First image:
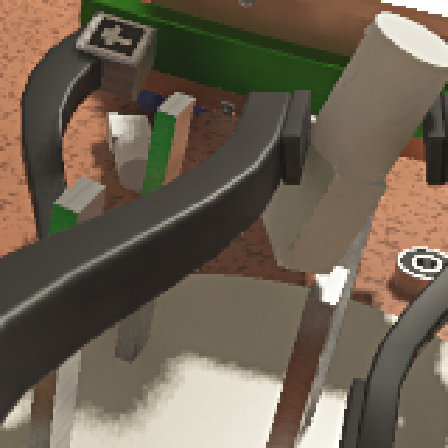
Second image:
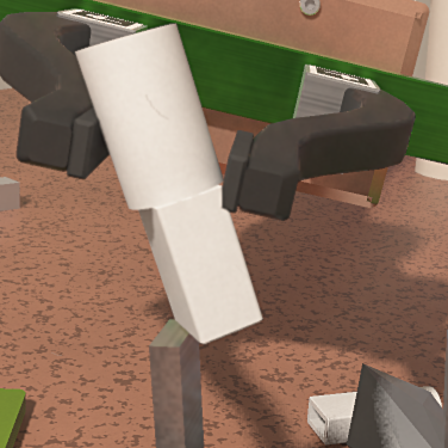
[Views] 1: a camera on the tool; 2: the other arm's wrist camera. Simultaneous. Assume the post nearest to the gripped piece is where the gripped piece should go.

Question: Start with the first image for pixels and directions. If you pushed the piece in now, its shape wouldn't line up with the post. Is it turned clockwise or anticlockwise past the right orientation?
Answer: It's turned anticlockwise past it.
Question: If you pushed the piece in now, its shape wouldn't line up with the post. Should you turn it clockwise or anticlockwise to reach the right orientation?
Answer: Turn it clockwise.
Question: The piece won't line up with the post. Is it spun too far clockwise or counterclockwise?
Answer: It's spun 30.3° too far counterclockwise.
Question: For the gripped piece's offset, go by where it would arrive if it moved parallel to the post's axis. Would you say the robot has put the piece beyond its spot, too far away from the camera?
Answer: Yes
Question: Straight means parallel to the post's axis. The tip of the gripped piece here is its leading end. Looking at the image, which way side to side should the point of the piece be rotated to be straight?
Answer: Right
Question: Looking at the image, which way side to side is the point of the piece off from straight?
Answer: Left
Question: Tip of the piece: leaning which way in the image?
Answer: Left
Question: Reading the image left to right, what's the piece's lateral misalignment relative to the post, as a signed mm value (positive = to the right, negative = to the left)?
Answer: -7.0 mm
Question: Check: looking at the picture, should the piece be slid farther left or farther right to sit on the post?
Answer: Farther right
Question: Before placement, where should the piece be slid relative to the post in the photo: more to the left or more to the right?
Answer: It should be slid more to the right.
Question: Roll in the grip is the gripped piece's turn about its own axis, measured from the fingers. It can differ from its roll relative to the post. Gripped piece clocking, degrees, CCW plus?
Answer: +21.1°
